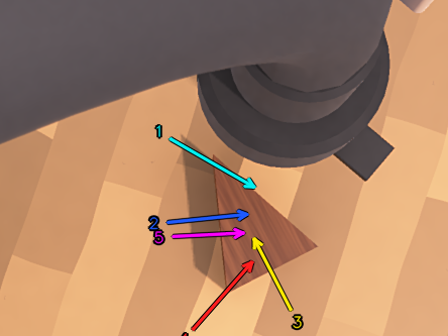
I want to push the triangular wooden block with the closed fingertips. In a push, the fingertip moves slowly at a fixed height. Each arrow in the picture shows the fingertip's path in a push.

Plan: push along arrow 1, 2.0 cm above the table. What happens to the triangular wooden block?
It slides, and turns clockwise by about 30° (seen from above).
